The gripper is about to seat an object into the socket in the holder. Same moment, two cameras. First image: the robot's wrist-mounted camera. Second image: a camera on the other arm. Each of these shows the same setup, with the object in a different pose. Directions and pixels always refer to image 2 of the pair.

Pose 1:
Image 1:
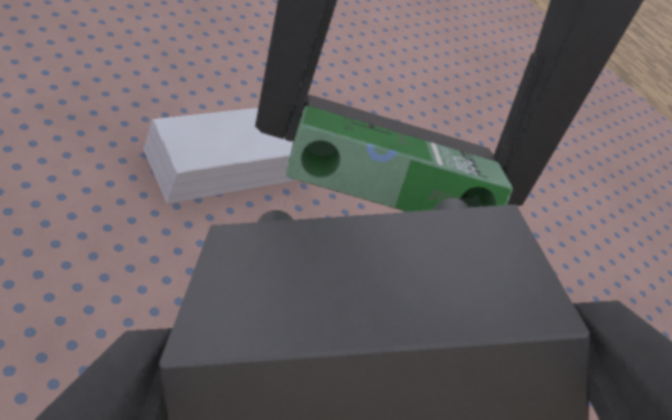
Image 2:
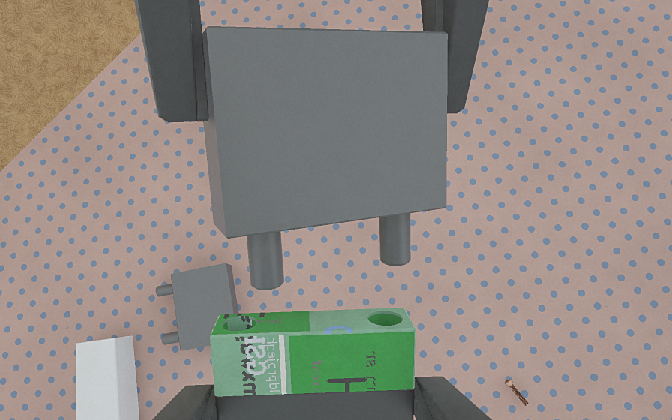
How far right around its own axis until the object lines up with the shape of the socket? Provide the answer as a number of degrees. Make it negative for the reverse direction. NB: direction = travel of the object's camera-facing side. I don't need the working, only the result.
-21

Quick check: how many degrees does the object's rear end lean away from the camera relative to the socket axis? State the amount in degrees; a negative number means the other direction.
1

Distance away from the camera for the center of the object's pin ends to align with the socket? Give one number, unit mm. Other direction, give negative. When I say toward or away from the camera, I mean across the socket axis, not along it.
-6

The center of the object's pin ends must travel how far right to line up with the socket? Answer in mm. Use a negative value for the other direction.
-5

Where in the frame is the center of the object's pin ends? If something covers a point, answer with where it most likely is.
(335, 272)

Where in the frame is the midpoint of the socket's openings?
(312, 320)

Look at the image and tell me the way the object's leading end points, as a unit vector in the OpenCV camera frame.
[0.05, 0.98, 0.20]

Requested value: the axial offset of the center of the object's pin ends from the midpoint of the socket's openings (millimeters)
9 mm

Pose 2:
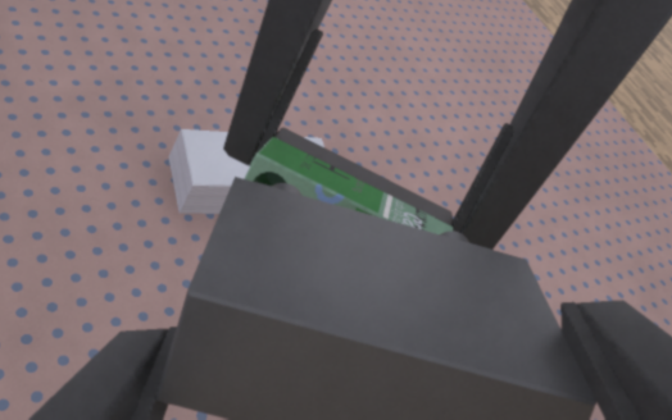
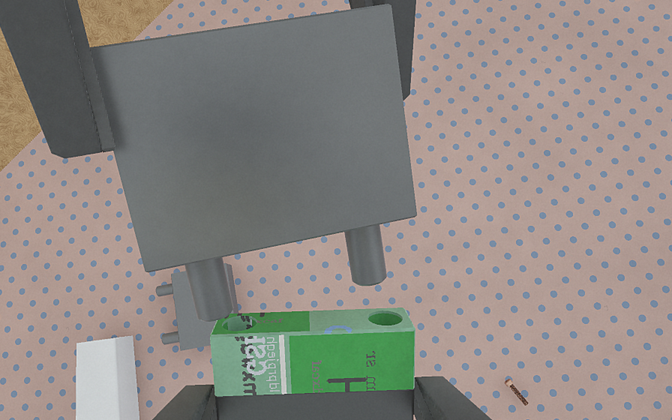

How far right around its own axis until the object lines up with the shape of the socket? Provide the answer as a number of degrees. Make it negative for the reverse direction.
-8

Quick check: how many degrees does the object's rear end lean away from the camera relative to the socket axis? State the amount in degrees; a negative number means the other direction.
0

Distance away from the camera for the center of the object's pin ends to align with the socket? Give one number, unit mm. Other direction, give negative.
6

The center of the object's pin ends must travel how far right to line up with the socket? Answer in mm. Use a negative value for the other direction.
4

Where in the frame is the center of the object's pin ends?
(294, 297)

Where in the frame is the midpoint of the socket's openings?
(312, 320)

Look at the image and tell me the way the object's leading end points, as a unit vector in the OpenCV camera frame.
[0.17, 0.96, 0.21]

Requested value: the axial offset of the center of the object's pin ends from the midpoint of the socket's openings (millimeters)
8 mm

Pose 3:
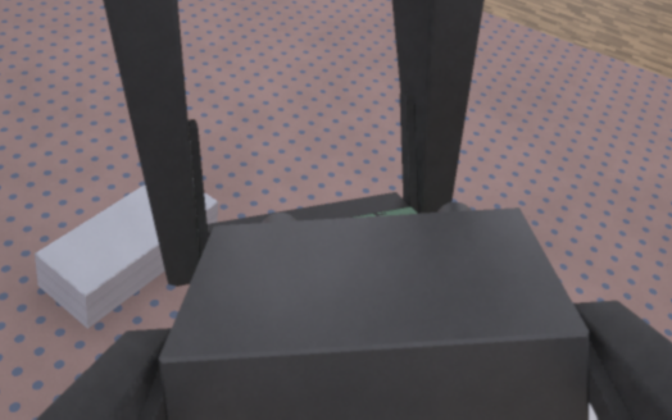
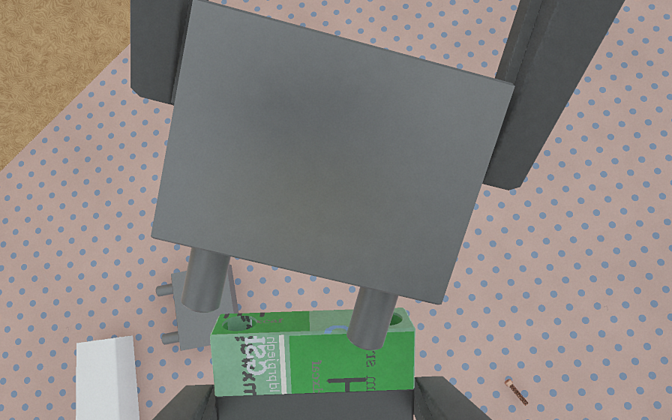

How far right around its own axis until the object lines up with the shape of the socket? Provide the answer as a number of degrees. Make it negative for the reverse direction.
0

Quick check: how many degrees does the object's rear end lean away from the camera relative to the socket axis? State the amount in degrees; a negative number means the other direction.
-1

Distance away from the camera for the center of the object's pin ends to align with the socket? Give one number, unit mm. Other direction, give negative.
12

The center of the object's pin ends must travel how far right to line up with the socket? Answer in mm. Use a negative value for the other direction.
6

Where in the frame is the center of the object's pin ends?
(282, 323)

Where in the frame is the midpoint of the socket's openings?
(312, 320)

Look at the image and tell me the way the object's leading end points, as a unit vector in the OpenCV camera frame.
[-0.24, 0.95, 0.21]

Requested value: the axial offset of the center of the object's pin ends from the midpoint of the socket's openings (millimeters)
5 mm

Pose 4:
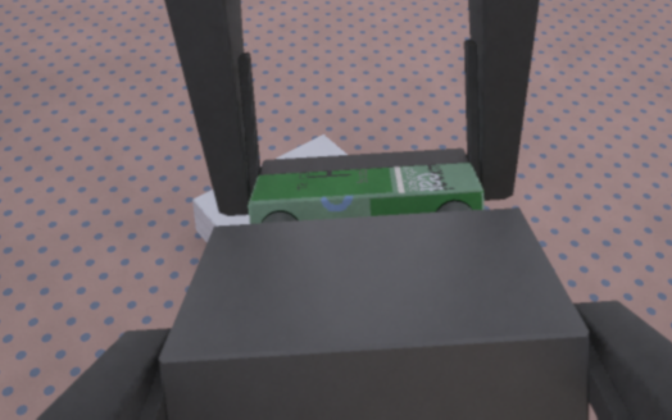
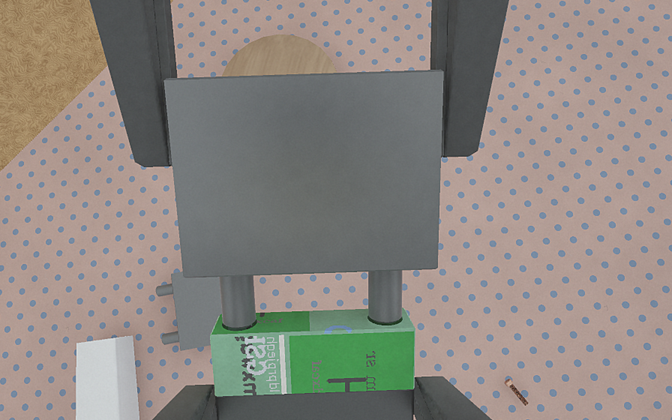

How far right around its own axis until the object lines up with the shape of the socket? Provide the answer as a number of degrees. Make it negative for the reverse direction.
0

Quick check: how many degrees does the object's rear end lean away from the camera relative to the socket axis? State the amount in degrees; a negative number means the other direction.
0

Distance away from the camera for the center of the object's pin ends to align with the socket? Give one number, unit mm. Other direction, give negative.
0

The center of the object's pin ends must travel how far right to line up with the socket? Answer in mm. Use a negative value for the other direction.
0

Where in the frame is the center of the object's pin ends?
(312, 319)

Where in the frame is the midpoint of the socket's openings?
(312, 320)

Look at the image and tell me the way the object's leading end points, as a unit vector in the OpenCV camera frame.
[0.03, 0.98, 0.22]

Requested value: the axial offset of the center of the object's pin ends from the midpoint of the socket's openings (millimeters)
0 mm
